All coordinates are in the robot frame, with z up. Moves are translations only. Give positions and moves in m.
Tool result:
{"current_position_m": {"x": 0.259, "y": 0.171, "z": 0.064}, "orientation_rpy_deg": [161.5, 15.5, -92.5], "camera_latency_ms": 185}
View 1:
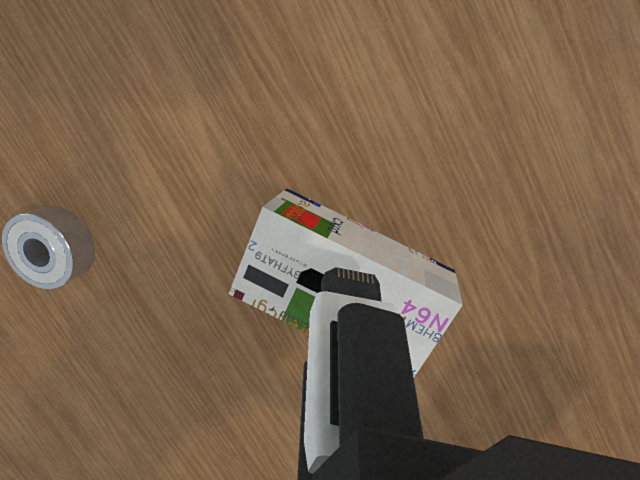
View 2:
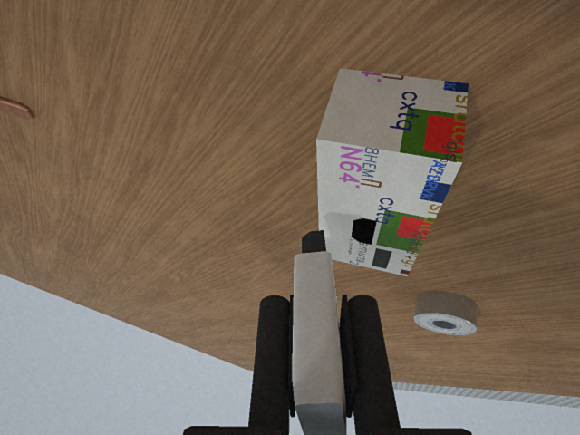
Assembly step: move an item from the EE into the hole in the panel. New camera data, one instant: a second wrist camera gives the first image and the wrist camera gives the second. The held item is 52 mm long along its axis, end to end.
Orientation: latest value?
[161.5, 15.5, -92.5]

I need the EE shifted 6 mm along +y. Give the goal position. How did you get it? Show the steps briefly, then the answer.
Now at {"x": 0.259, "y": 0.171, "z": 0.064}
Move by {"x": 0.000, "y": 0.006, "z": 0.000}
x: 0.259 + 0.000 = 0.259
y: 0.171 + 0.006 = 0.177
z: 0.064 + 0.000 = 0.064
Final answer: {"x": 0.259, "y": 0.177, "z": 0.064}

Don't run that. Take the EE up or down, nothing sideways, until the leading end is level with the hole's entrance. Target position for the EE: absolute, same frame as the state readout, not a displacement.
{"x": 0.259, "y": 0.171, "z": 0.050}
